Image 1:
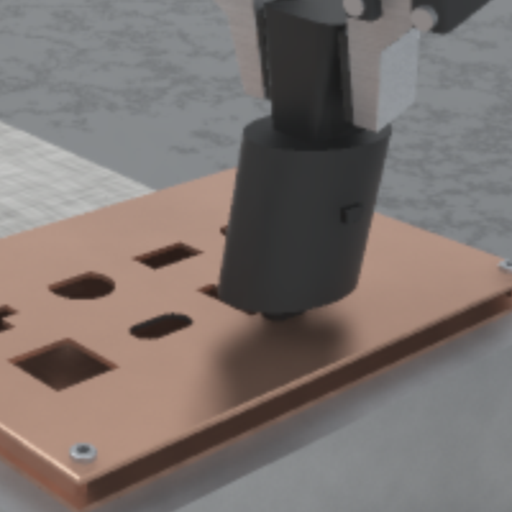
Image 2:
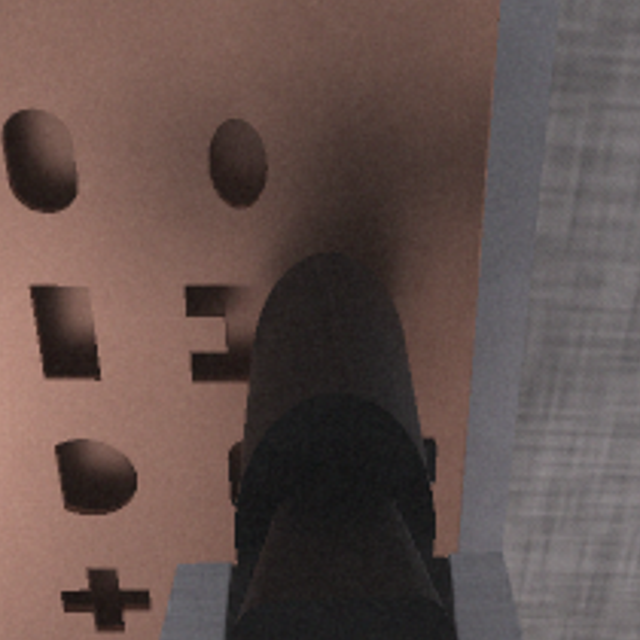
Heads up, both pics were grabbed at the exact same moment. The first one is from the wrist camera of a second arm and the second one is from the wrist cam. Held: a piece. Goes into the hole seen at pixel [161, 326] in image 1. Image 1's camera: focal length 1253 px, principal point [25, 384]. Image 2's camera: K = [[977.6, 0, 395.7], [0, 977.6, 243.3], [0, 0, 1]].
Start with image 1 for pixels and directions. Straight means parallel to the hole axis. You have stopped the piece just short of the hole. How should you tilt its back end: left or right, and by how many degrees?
Left, 4°

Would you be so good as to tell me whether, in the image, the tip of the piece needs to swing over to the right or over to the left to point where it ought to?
It needs to swing 4° over to the right.

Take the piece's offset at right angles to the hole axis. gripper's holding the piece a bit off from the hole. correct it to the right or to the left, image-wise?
to the left

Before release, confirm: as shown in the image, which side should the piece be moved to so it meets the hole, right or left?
Left

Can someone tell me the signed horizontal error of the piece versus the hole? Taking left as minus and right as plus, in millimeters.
+27.9 mm

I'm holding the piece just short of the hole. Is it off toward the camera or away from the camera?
It's off away from the camera.
